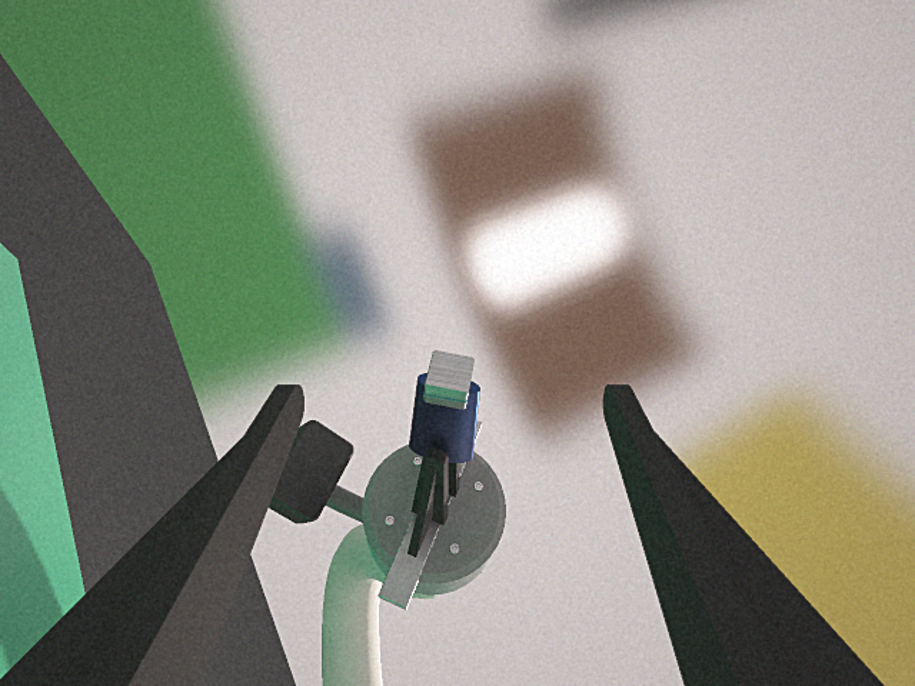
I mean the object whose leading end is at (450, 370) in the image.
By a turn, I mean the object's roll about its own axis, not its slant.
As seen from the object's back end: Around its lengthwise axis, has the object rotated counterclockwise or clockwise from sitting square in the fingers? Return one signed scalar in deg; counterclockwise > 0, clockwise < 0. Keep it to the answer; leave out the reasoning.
-11
